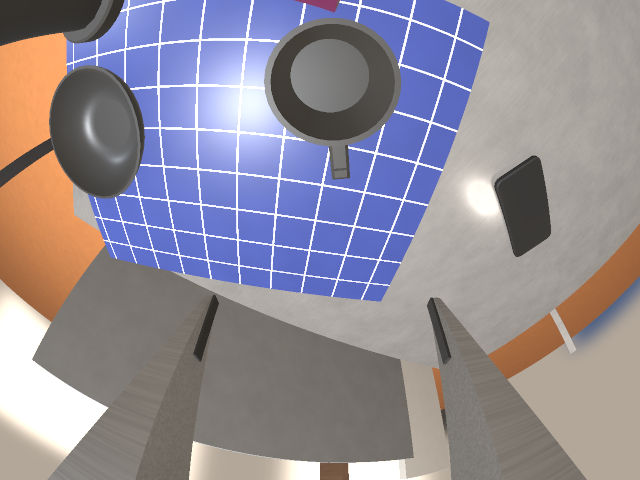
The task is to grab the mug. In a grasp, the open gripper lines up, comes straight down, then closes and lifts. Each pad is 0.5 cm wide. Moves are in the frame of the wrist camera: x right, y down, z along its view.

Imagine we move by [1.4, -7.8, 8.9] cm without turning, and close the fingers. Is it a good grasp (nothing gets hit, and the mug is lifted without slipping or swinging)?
Yes

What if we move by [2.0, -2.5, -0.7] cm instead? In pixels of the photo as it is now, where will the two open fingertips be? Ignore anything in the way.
[258, 236] and [480, 238]

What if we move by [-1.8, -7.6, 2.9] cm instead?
[211, 144] and [370, 140]

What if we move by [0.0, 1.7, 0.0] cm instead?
[220, 338] and [424, 341]

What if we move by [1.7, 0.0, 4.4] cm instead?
[275, 283] and [424, 282]
